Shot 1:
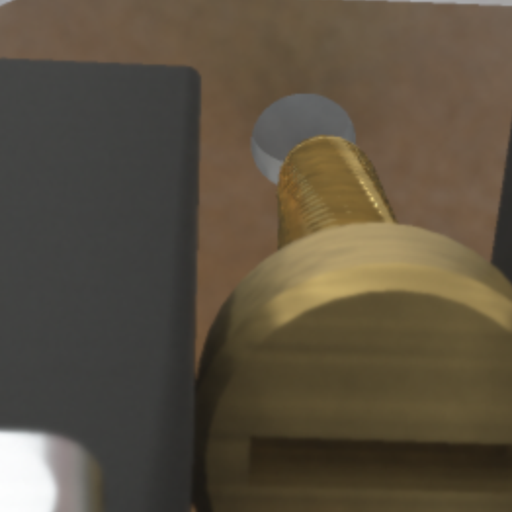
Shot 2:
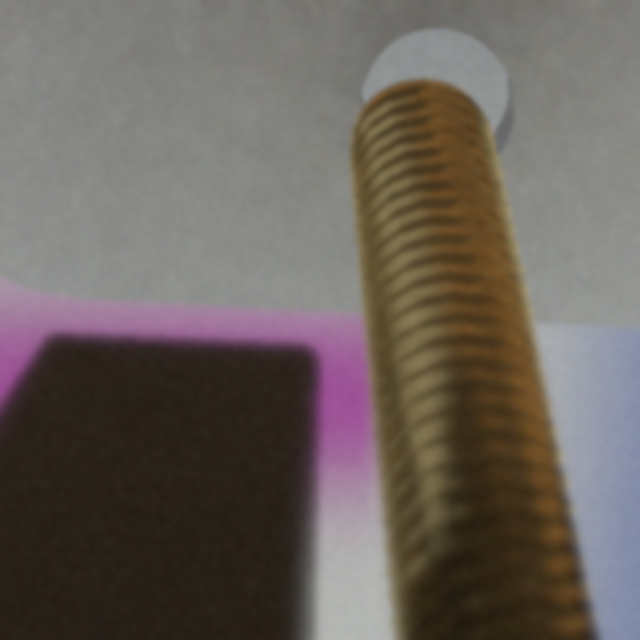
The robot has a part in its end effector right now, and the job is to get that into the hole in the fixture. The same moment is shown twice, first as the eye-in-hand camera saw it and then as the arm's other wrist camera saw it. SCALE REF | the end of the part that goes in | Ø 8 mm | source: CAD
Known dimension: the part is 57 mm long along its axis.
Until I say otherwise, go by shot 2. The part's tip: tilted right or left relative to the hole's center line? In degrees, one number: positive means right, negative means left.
-3
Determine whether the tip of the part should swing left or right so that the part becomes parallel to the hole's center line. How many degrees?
Right, 3°
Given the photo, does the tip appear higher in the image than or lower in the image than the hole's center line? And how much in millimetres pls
0.0 mm
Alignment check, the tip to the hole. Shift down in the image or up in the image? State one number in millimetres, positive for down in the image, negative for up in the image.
0.0
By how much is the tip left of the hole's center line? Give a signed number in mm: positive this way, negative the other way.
1.2
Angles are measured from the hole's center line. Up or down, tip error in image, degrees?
Up 14°
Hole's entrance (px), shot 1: (303, 143)
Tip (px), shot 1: (326, 183)
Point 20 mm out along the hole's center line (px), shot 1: (326, 254)
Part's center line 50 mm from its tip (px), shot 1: (374, 402)
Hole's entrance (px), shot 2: (438, 109)
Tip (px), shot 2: (420, 142)
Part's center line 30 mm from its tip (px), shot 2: (474, 493)
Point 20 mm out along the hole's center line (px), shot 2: (449, 202)
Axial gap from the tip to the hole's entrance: 8.1 mm
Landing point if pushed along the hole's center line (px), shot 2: (417, 108)
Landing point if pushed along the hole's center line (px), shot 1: (317, 142)
